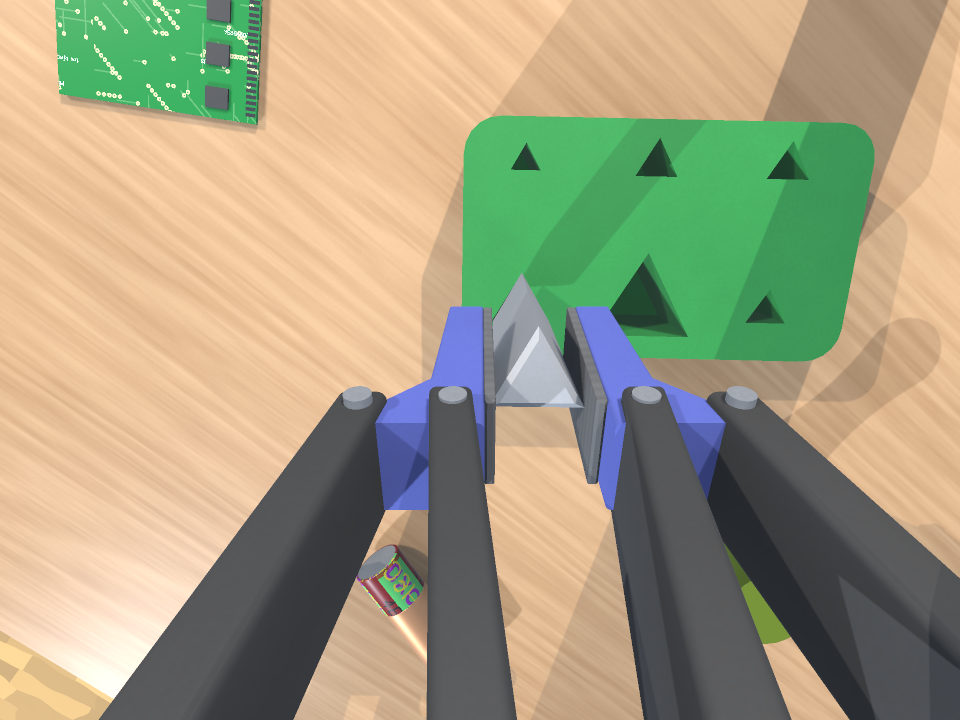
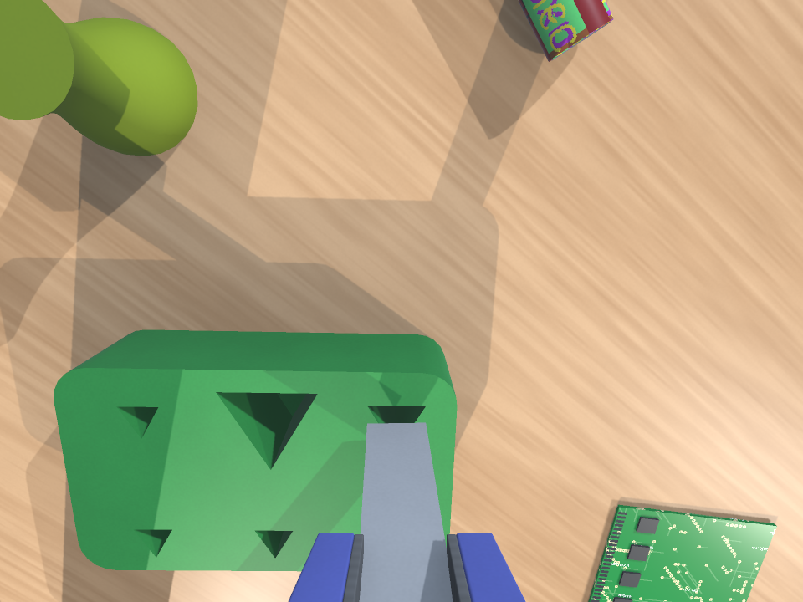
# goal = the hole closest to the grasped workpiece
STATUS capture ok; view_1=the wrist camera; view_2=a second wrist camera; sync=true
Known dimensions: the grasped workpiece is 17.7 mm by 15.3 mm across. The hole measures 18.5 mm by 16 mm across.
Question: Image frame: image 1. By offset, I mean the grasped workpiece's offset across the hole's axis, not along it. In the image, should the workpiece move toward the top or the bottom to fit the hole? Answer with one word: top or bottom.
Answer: bottom
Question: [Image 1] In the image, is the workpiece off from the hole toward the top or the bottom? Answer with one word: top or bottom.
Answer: top
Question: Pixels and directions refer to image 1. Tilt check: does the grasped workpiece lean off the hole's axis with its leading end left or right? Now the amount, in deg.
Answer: Right, 1.1 degrees
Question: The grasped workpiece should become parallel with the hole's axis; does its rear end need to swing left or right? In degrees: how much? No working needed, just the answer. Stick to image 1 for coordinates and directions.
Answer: Right, 1.1 degrees
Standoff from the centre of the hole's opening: 6.1 mm
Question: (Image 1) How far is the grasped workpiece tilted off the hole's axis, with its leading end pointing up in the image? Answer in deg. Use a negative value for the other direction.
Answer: -0.8
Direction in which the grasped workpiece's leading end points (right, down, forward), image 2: [-0.04, -0.27, 0.96]
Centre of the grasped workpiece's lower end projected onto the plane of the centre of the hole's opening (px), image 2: (396, 426)
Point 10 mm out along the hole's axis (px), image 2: (396, 437)
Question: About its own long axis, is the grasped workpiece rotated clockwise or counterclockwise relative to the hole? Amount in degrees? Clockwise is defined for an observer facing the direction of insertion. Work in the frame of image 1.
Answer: Counterclockwise, 1.2 degrees
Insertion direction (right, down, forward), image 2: [-0.02, -0.26, 0.97]
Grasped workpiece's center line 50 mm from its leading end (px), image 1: (528, 340)
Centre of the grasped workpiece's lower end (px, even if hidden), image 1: (521, 304)
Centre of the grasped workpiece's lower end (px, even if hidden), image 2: (396, 436)
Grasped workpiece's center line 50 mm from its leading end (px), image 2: (402, 564)
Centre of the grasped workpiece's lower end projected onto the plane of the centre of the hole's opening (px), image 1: (519, 301)
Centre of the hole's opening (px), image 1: (520, 306)
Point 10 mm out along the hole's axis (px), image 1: (521, 312)
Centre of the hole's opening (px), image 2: (396, 421)
